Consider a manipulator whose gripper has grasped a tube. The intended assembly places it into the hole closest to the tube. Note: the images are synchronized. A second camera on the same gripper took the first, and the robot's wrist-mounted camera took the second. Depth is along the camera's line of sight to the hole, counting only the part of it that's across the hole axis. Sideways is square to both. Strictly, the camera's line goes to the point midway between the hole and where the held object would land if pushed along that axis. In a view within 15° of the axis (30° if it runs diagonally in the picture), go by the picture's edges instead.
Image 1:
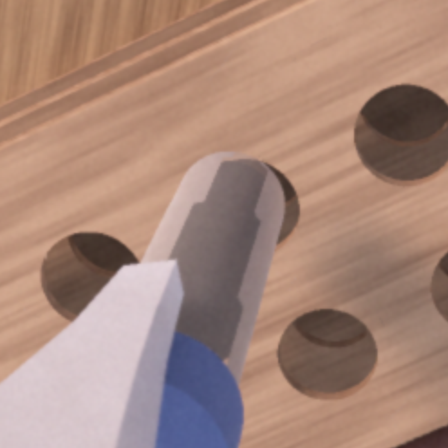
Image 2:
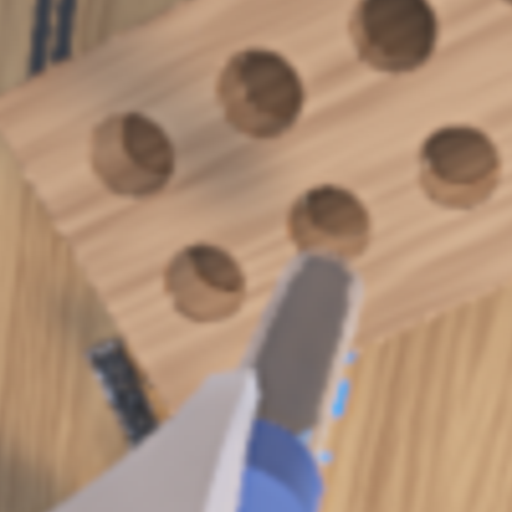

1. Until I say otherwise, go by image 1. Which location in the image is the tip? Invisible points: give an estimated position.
(232,201)

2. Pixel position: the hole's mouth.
(247,209)

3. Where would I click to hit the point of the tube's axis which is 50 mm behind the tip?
(177,347)

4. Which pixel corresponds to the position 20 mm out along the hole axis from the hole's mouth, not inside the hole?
(232,261)

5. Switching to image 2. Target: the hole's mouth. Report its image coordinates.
(329,227)

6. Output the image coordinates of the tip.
(321,287)

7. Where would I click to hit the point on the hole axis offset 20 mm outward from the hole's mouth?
(313,260)

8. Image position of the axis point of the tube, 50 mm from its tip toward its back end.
(272,423)

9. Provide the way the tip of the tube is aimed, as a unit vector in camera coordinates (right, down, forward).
[-0.01, -0.44, 0.90]

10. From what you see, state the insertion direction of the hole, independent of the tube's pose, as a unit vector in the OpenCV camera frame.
[-0.01, -0.41, 0.91]

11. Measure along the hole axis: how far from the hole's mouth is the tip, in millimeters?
14 mm

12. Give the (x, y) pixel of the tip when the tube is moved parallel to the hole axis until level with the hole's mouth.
(332,261)

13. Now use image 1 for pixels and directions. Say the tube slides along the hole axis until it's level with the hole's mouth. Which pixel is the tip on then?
(243,166)

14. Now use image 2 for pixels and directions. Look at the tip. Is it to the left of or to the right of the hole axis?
right

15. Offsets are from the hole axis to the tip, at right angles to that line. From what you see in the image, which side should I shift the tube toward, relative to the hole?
The left

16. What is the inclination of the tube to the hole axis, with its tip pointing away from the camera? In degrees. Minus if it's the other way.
-1.8

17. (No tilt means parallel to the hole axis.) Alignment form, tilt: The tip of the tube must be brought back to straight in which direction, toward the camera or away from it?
The tip must be brought back 1.8° away from the camera.

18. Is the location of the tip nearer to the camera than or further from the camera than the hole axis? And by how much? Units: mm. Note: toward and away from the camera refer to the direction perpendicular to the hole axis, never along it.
further, 5 mm

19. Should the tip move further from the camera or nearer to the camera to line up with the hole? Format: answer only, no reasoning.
nearer

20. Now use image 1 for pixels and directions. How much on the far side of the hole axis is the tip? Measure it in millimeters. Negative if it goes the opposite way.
-5

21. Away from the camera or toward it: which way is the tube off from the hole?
toward
